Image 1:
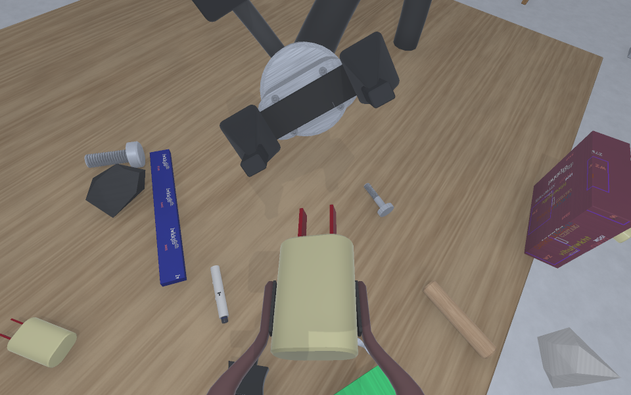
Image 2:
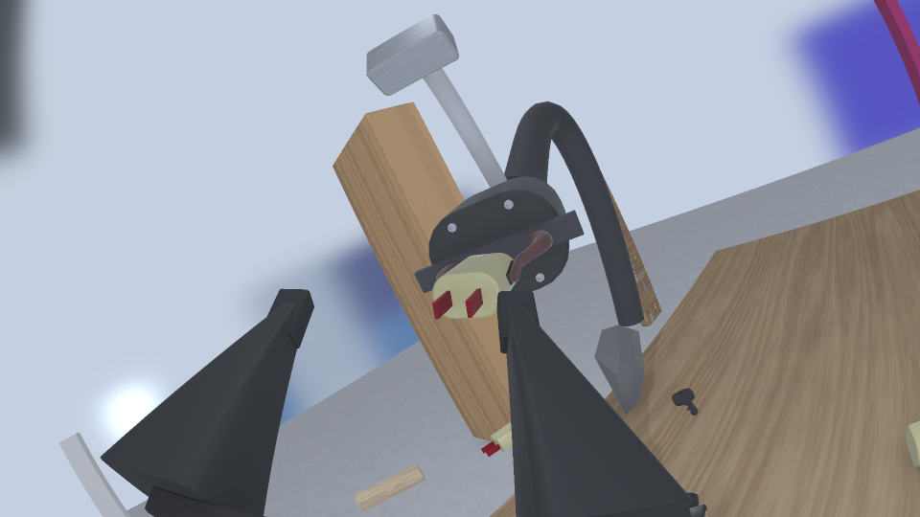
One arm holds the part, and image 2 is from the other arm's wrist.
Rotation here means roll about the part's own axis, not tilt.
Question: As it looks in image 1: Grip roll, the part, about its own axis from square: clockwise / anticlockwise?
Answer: anticlockwise

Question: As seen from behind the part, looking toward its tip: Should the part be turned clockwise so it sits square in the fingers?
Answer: yes
